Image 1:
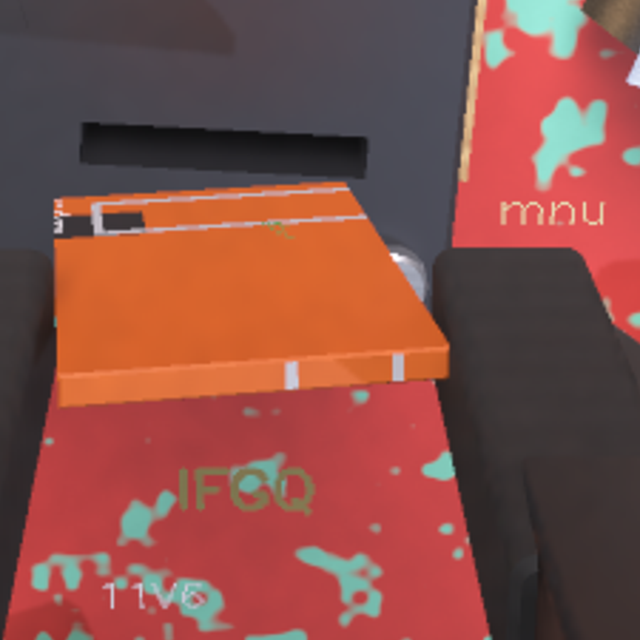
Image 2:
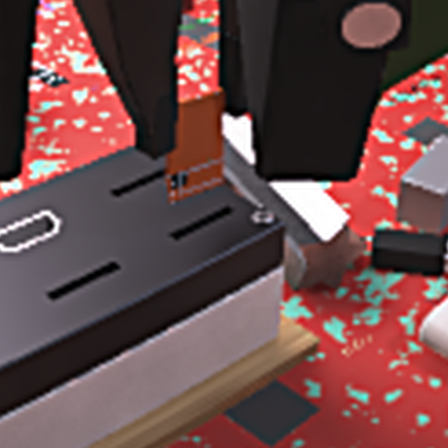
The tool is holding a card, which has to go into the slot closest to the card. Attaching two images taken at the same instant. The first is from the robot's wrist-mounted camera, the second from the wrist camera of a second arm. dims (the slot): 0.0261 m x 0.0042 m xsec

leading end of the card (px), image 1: (200,201)
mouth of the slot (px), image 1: (223,150)
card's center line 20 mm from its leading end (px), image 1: (231,298)
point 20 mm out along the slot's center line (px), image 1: (221,269)
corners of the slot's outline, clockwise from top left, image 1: (80,121), (368,137), (365,179), (79,163)
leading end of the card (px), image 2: (196,192)
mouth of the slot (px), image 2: (202,222)
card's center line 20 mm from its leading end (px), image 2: (195,133)
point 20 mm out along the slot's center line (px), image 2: (204,171)
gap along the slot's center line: 12.2 mm
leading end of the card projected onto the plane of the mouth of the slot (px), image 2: (195,222)
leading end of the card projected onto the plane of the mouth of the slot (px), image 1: (203,135)
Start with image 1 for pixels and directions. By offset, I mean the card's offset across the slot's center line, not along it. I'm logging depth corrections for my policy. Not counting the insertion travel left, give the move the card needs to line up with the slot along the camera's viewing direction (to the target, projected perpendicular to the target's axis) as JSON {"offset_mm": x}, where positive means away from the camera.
{"offset_mm": 1.5}
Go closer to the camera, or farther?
Farther.
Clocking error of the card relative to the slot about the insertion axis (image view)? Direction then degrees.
CCW 4 deg
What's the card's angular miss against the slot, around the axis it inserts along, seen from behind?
4 degrees counterclockwise
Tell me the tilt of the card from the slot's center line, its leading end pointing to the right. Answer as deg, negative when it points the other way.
-7
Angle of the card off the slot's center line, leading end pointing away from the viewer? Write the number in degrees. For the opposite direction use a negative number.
10
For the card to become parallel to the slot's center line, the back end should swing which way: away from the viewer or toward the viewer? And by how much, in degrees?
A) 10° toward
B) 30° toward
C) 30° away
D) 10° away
D
